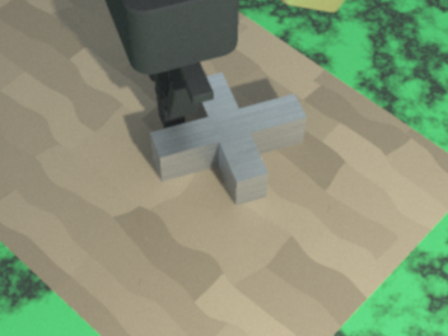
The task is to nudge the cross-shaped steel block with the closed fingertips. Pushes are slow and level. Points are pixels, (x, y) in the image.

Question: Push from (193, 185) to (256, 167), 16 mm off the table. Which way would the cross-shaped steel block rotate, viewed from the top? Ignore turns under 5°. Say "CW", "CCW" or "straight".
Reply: CCW
